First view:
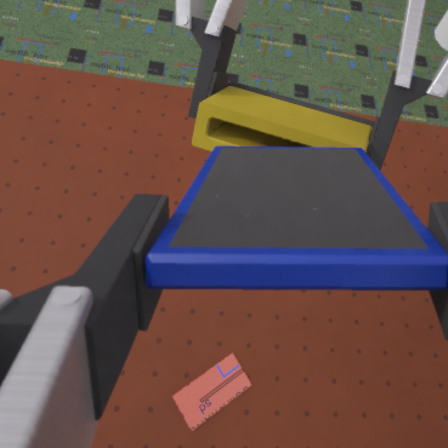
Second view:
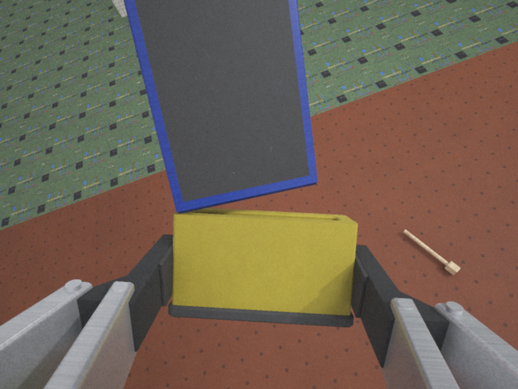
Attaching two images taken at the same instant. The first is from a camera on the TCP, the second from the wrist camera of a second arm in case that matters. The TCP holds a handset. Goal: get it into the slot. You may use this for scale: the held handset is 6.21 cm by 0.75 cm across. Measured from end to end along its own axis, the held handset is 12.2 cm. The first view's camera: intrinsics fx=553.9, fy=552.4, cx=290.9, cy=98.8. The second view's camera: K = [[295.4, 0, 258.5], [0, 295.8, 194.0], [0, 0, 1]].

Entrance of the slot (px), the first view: [275, 147]
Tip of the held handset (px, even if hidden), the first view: [288, 155]
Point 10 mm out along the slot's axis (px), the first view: [269, 154]
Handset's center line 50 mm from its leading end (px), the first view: [291, 184]
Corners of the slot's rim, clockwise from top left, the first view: [209, 117], [348, 158], [343, 177], [206, 136]
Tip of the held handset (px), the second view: [249, 197]
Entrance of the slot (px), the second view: [265, 214]
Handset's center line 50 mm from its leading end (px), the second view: [227, 76]
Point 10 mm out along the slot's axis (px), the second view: [266, 192]
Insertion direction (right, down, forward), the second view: [-0.05, 0.99, 0.10]
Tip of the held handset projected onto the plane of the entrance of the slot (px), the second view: [248, 214]
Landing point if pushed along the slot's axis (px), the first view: [292, 149]

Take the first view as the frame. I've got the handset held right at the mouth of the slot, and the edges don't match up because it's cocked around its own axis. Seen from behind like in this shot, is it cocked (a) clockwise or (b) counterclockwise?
b

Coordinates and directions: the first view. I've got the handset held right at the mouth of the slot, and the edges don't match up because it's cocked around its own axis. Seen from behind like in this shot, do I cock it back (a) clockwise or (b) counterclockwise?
a

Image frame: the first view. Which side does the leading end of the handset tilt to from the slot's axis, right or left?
Left

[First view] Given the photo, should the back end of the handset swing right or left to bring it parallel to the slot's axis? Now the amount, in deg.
Left, 14°

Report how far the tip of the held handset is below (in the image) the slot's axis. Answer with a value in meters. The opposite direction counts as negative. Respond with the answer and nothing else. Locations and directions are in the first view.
0.0007

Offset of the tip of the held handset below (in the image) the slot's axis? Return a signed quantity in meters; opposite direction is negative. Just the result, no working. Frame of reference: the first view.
0.0007

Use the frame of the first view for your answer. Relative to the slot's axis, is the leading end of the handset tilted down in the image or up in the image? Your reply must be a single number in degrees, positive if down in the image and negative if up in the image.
7

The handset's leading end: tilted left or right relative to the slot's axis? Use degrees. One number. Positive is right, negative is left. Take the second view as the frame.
12

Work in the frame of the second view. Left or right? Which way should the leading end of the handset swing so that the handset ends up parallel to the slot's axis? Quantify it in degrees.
Left, 12°
